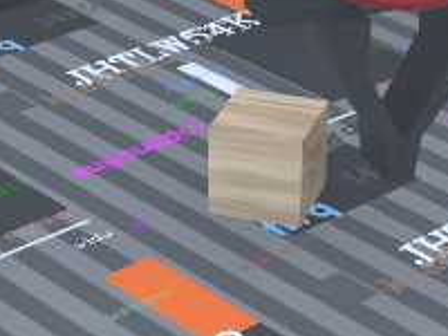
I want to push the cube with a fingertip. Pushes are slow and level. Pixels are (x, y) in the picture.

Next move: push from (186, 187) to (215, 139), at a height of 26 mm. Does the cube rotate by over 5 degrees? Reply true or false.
true
